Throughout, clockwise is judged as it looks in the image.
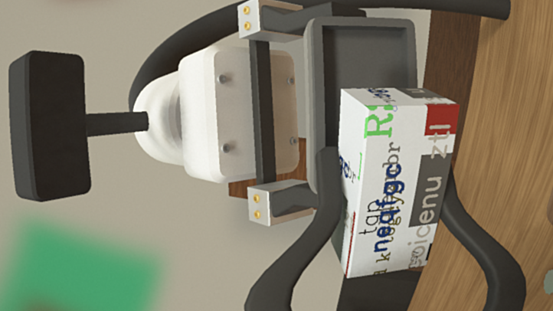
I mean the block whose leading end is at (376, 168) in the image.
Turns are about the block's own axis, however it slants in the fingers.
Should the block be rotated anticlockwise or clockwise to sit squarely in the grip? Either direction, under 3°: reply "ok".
ok
